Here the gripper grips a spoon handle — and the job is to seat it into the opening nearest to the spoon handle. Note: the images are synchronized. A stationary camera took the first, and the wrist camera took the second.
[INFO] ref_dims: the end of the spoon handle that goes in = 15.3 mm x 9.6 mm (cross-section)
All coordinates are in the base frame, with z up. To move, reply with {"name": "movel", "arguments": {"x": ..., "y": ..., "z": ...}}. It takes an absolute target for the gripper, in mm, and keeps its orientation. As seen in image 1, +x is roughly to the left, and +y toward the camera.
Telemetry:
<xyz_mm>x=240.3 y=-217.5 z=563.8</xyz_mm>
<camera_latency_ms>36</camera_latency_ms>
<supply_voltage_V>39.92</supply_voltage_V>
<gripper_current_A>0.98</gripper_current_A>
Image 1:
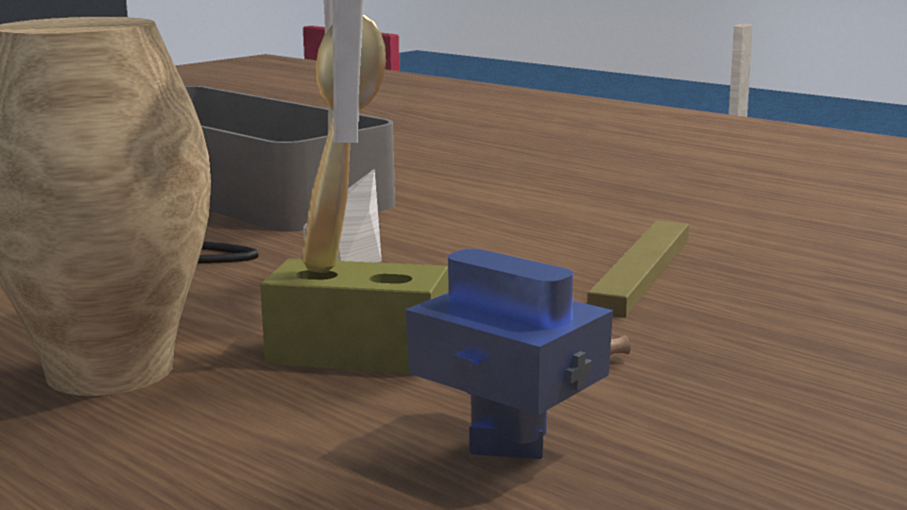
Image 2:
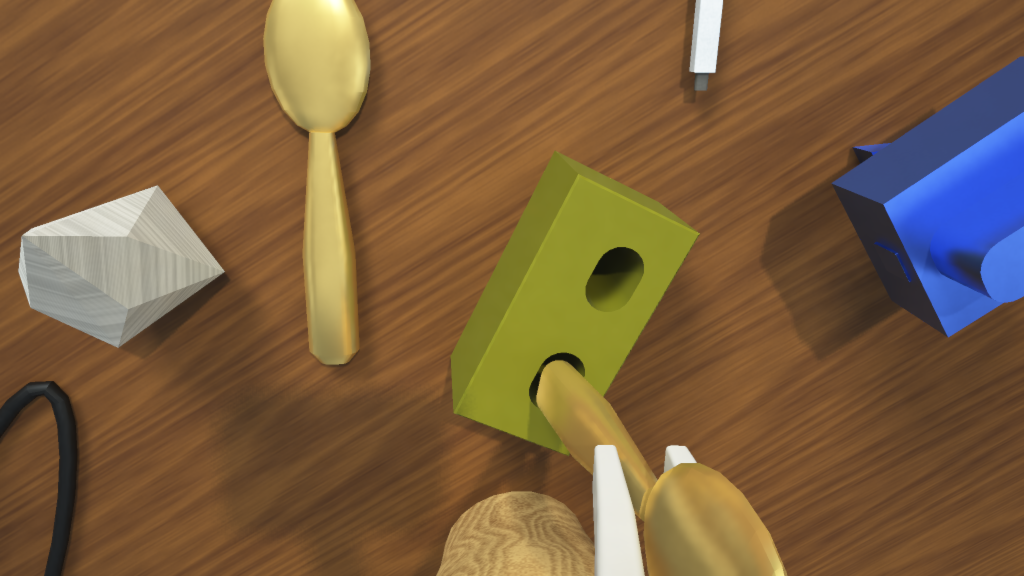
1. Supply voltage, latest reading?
39.92 V
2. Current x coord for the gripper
240.3
